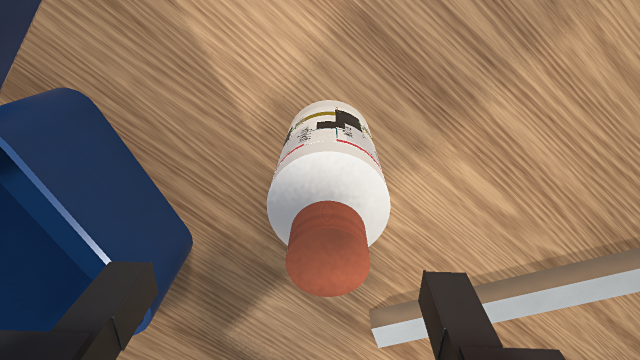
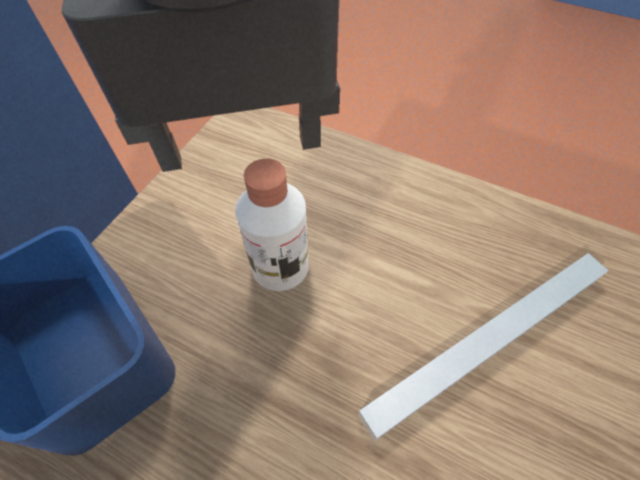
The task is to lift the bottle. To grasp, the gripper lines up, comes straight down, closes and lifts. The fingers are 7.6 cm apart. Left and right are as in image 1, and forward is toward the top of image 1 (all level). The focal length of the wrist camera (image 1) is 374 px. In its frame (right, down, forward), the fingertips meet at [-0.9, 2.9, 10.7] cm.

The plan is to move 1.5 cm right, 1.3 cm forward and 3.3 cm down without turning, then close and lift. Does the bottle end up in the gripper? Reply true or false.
false

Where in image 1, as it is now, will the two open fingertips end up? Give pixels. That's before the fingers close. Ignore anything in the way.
[231, 185] and [448, 191]
